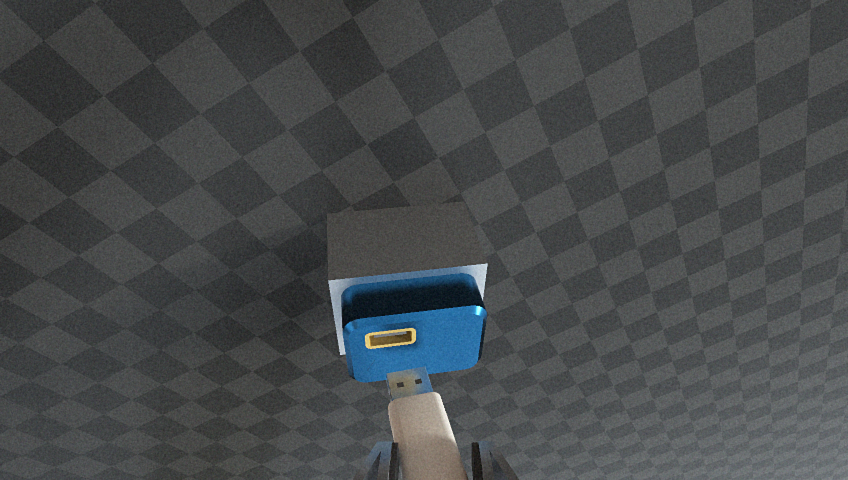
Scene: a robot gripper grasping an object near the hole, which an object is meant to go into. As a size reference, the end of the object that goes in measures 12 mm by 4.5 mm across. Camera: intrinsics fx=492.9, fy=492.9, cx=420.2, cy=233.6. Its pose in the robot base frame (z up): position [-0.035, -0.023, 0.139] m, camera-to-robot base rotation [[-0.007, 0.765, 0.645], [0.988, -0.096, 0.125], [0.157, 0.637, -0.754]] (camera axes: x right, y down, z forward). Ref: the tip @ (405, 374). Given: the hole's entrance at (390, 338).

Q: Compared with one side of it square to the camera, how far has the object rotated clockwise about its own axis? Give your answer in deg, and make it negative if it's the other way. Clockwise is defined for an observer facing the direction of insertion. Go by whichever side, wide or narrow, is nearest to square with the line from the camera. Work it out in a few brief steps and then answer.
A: Across its tip, its midline runs from (386, 378) to (425, 371)
Square to the camera, that would run from (386, 380) to (425, 369)
So it's rolled about 9° clockwise
Final answer: 9

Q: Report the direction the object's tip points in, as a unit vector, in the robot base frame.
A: [0.20, -0.07, -0.98]

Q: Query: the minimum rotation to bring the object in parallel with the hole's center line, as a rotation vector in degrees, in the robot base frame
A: [4, 11, 0]

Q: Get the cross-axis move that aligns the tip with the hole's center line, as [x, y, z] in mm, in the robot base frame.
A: [-11.1, -3.6, 0.0]

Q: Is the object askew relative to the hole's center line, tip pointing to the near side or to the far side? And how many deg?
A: Far side, 11°

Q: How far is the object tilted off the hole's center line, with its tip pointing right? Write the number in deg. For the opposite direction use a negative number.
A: -4

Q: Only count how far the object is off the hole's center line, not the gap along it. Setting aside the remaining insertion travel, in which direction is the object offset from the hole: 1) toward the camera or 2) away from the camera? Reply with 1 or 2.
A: 2

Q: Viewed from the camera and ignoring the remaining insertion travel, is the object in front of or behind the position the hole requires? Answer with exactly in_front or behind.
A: behind

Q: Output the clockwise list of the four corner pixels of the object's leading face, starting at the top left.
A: (385, 372), (425, 365), (425, 376), (386, 384)

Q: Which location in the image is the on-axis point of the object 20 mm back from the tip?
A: (420, 428)

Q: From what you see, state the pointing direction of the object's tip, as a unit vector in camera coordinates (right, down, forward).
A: [-0.22, -0.46, 0.86]

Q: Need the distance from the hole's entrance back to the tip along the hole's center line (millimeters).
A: 5.5 mm

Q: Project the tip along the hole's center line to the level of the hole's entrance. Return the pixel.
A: (403, 359)

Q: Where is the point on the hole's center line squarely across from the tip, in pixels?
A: (392, 353)

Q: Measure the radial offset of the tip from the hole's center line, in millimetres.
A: 11.7 mm
